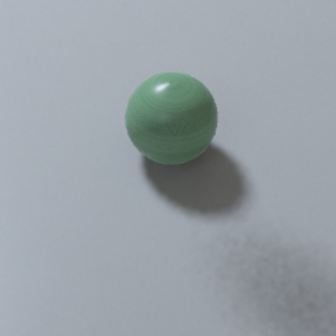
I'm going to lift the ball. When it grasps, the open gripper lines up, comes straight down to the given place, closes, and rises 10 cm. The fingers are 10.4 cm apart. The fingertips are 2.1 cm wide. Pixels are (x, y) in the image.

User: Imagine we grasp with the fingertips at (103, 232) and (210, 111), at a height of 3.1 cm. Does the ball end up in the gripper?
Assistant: No.
